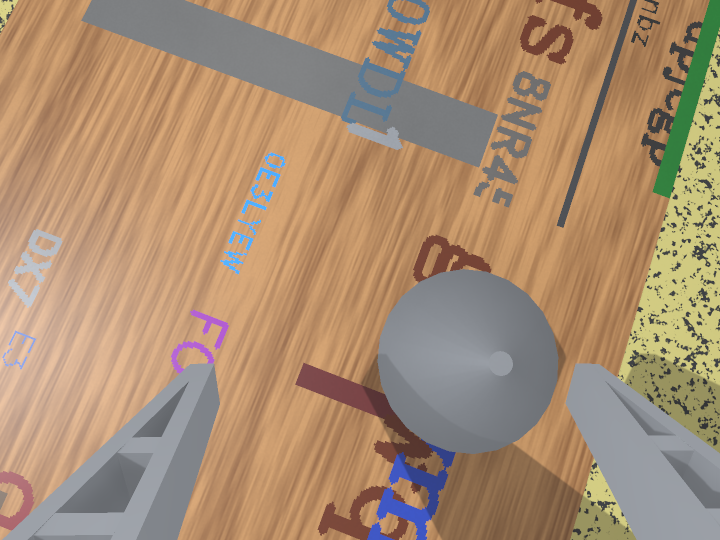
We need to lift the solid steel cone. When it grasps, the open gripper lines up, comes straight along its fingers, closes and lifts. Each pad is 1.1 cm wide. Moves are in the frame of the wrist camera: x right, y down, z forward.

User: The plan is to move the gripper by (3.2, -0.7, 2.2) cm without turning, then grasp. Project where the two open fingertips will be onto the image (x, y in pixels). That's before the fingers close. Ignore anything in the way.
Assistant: (366, 336) and (658, 336)

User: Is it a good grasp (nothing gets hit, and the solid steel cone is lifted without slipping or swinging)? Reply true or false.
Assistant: false

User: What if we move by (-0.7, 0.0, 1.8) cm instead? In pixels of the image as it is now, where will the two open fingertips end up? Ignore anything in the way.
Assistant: (209, 367) and (511, 367)

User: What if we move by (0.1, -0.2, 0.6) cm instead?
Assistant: (229, 371) and (564, 371)
